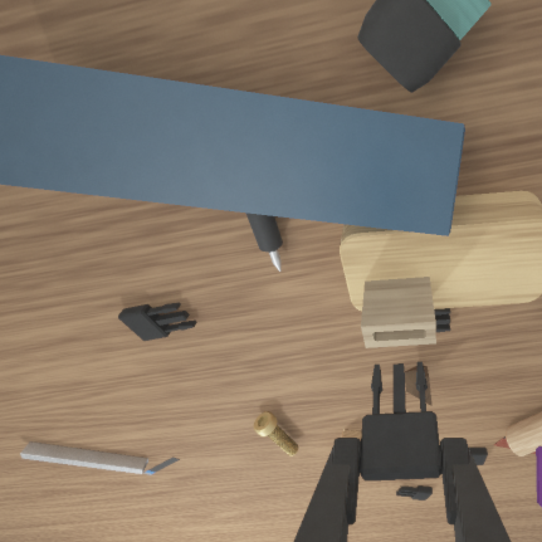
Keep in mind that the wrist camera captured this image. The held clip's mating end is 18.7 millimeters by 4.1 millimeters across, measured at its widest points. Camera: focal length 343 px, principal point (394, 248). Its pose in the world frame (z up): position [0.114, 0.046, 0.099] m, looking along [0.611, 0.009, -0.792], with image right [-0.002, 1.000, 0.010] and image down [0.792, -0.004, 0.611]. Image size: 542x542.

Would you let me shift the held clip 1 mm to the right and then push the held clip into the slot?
Yes. It's already straight, so go ahead.

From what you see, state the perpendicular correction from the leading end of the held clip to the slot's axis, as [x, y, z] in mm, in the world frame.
[-0.2, 0.5, 0.0]

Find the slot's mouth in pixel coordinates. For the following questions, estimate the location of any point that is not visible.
(399, 335)

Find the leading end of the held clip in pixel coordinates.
(398, 366)

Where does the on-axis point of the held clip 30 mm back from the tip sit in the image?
(400, 459)

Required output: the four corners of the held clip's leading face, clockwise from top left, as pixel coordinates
(374, 364), (422, 361), (422, 368), (375, 371)

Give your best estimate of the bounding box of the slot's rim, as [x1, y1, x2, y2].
[372, 329, 425, 340]

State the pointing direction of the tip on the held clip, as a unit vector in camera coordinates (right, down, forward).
[-0.01, -0.61, 0.79]

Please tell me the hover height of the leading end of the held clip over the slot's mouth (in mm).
13 mm

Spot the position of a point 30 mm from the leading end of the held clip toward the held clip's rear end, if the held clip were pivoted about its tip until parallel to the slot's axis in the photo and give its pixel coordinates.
(400, 459)

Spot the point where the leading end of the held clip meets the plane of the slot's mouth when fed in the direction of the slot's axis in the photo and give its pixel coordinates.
(398, 335)
